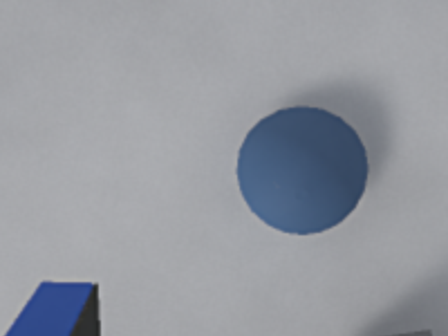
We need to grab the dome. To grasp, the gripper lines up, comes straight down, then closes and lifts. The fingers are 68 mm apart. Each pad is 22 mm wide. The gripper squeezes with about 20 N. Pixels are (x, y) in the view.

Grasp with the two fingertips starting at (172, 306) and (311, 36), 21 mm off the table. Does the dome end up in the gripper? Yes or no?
No
